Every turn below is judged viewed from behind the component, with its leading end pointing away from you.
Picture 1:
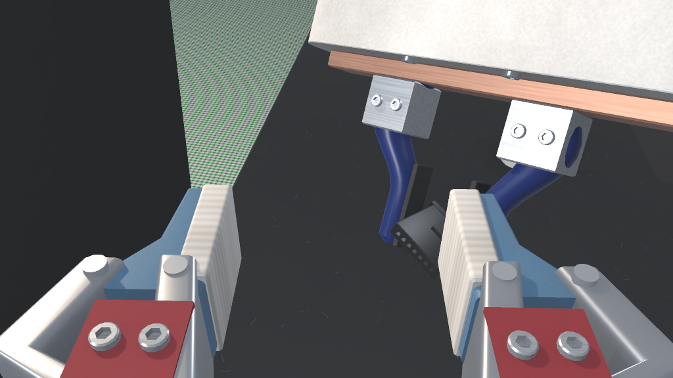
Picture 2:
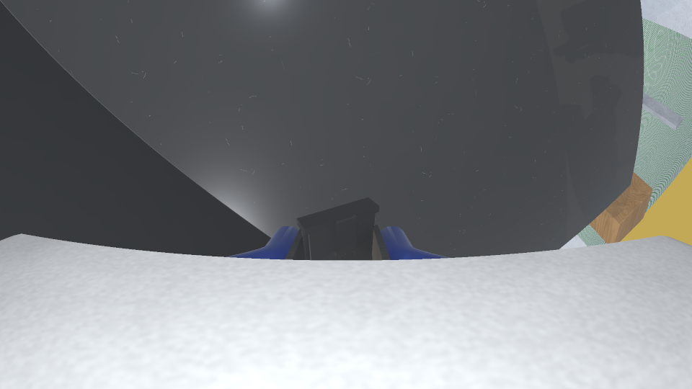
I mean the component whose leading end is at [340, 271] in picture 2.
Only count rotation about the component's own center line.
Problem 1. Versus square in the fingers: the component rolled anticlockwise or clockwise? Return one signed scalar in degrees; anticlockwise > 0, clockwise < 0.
30

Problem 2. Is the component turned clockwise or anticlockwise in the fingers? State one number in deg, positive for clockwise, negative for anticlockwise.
-30
